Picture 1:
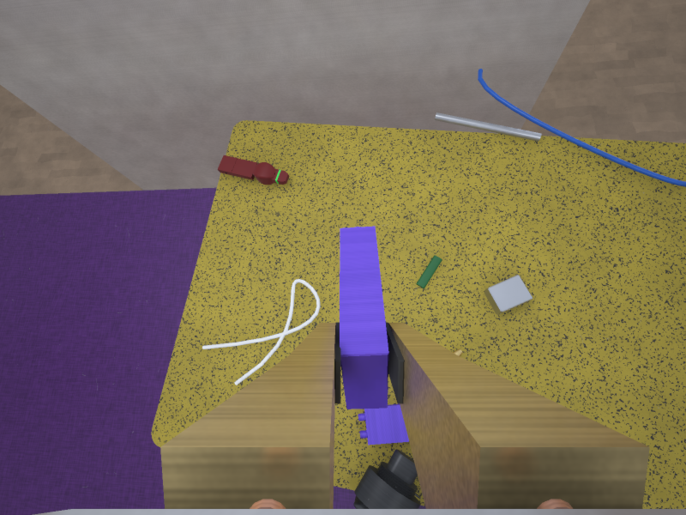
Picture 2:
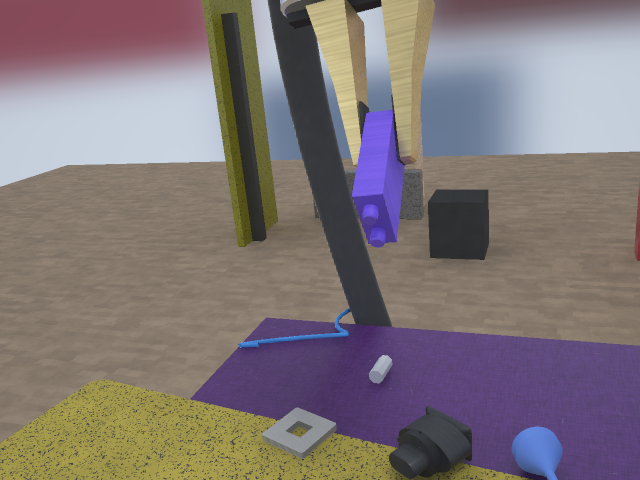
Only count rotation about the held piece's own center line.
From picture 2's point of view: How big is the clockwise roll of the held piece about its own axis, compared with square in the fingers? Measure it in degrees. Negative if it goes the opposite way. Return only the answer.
4

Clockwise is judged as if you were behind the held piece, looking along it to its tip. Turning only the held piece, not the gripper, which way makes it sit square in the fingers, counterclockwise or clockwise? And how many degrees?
clockwise, 4°

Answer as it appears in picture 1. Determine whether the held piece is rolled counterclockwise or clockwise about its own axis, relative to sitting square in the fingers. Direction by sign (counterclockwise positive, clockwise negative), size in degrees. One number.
4
